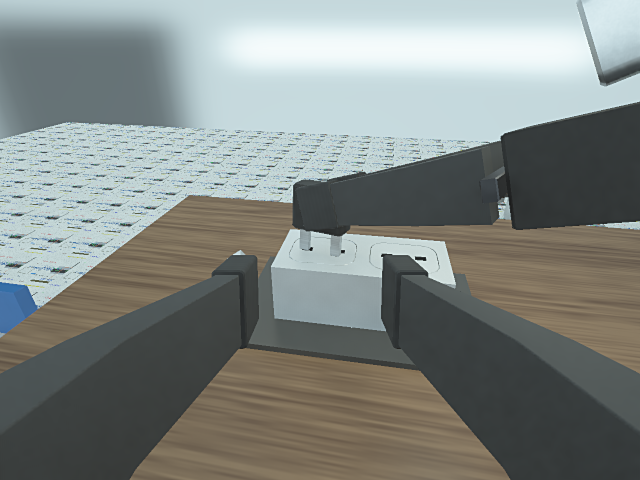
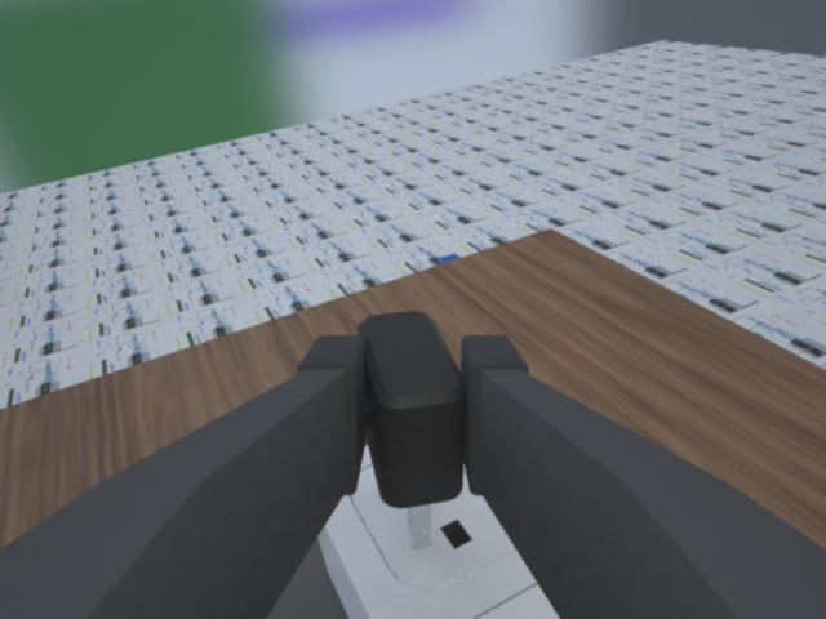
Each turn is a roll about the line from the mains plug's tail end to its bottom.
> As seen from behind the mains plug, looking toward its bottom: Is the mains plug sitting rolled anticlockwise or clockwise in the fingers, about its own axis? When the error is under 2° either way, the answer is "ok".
anticlockwise

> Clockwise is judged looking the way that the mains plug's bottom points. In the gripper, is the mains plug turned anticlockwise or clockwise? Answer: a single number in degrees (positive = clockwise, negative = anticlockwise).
-13

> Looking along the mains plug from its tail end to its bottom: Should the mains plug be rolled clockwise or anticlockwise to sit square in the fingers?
clockwise

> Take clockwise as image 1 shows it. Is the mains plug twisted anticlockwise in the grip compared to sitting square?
yes
